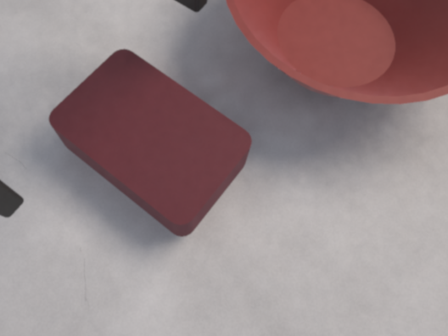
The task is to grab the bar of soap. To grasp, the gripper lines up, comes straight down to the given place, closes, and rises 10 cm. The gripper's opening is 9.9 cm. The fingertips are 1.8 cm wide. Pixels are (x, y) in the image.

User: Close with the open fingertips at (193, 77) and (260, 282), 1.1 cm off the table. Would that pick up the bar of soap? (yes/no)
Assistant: no
